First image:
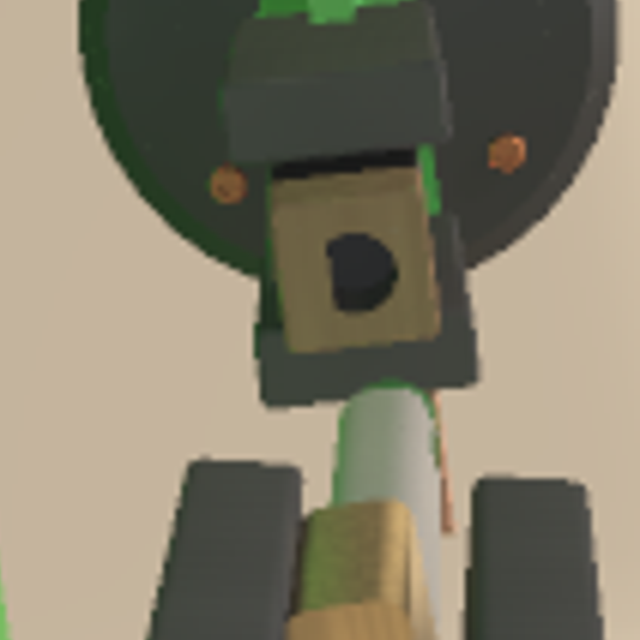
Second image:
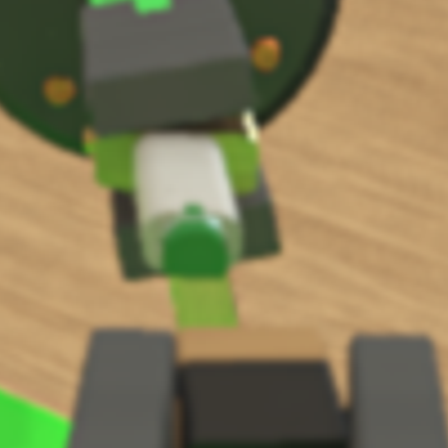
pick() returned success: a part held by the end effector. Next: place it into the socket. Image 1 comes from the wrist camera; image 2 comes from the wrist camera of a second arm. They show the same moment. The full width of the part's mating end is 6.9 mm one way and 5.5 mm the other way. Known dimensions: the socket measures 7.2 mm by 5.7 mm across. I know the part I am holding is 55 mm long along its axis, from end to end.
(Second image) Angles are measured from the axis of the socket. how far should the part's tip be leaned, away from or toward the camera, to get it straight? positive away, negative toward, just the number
+3°

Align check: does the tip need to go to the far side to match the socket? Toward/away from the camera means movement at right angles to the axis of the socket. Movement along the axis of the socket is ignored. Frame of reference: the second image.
yes

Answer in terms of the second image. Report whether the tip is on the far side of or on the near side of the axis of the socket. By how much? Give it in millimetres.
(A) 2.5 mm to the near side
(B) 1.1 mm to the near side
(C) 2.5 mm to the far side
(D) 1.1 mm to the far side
A
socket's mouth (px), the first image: [355, 273]
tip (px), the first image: [392, 421]
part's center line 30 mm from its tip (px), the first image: [382, 581]
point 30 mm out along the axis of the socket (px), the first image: [360, 393]
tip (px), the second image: [196, 261]
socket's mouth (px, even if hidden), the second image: [246, 394]
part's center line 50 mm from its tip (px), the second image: [172, 140]
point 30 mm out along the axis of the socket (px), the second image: [223, 277]
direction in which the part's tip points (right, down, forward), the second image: [0.13, 0.34, -0.93]
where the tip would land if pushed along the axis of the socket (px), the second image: [215, 373]
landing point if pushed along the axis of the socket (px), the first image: [383, 301]

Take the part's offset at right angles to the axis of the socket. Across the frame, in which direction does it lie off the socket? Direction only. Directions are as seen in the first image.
right

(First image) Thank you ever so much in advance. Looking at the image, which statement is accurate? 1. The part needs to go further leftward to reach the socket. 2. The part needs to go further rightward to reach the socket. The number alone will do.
1
